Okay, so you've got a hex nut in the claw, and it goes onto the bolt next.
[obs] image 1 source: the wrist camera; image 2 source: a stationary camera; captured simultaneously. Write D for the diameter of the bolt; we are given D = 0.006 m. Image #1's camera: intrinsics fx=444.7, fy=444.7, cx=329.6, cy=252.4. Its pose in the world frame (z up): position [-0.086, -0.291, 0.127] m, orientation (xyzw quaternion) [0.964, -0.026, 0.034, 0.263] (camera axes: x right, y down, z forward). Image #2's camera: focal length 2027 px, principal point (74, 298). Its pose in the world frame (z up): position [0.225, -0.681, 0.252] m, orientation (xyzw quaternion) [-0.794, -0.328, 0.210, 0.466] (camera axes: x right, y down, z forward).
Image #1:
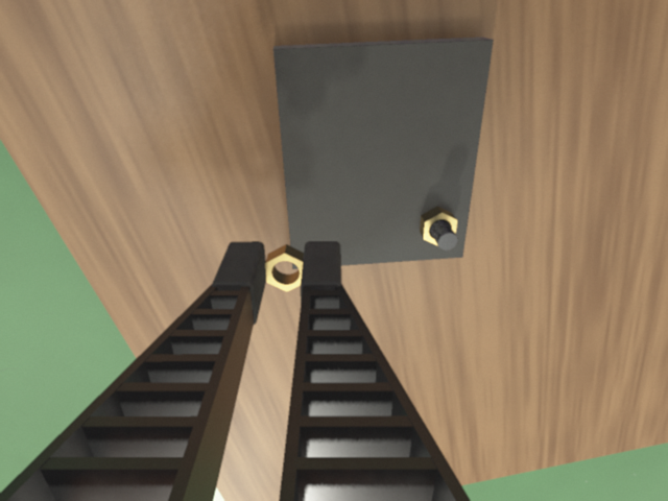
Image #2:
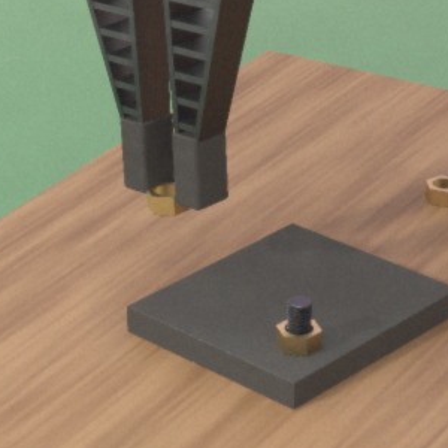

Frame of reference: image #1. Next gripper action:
Swing the hex nut's tail end 4° right and 2° to the far side, pivoting on its leading end. Shift the hex nut 42.5 mm right and 14.4 mm to the far side. Then push it straight on.
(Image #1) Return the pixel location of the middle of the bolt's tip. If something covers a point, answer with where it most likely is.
(448, 241)
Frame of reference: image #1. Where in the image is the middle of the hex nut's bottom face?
(287, 262)
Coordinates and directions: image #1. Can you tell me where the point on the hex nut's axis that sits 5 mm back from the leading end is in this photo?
(285, 272)
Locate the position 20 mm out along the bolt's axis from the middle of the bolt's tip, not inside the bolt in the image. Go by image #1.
(473, 281)
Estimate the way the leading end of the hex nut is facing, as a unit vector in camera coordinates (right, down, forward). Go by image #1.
[0.00, -0.49, 0.87]
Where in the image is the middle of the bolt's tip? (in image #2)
(299, 300)
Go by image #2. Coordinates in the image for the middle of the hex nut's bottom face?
(169, 208)
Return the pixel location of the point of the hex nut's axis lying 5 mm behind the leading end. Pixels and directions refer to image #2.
(168, 190)
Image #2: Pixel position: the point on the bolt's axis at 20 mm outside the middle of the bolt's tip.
(302, 225)
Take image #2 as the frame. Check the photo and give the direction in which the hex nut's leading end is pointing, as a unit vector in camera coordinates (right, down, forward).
[0.07, 0.91, 0.41]
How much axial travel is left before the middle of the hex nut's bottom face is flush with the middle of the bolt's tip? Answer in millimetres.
8.7 mm
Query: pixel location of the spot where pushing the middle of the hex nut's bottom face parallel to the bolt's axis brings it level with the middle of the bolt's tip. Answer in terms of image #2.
(169, 239)
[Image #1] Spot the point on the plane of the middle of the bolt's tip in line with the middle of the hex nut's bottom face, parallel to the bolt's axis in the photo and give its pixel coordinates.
(287, 245)
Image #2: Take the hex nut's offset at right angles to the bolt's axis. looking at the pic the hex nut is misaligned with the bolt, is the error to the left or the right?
to the left
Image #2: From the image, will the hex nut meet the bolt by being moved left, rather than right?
No
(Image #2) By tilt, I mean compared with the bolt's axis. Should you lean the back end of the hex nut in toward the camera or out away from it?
toward
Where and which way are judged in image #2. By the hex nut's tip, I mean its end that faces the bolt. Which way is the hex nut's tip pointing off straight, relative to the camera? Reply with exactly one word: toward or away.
toward
